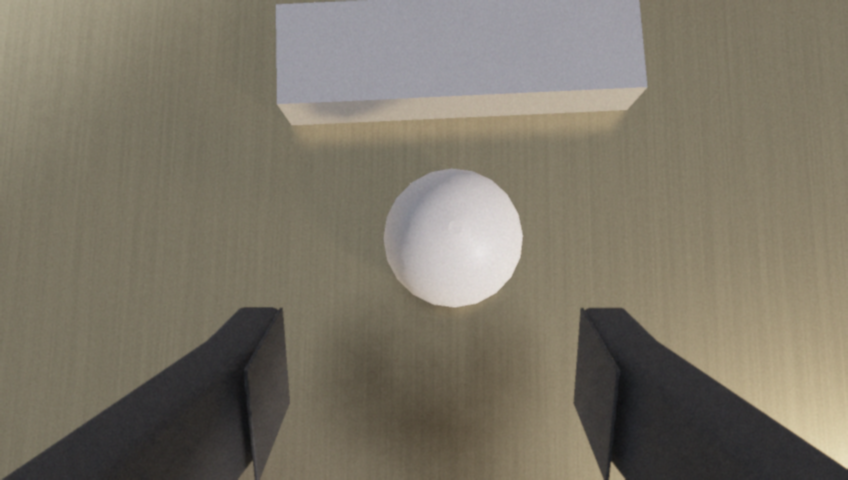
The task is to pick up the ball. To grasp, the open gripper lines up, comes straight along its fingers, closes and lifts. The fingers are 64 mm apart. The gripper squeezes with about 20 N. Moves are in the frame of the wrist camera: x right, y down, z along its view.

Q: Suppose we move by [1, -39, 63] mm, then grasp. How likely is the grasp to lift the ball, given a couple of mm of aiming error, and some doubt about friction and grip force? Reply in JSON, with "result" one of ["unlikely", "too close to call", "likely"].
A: {"result": "too close to call"}

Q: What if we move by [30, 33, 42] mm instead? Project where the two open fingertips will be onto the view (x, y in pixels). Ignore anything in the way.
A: [422, 443] and [646, 443]

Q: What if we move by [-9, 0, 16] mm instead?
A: [265, 344] and [525, 344]

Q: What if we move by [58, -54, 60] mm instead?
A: [510, 150] and [713, 150]
